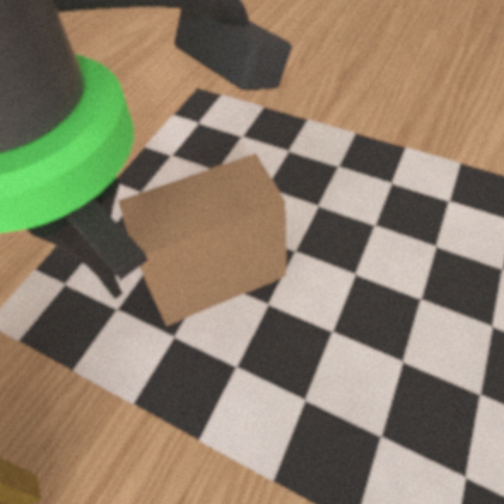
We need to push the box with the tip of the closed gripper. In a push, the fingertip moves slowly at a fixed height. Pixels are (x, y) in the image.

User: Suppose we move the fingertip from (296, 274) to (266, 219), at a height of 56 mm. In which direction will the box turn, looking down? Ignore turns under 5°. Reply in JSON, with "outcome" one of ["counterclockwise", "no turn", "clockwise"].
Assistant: {"outcome": "counterclockwise"}
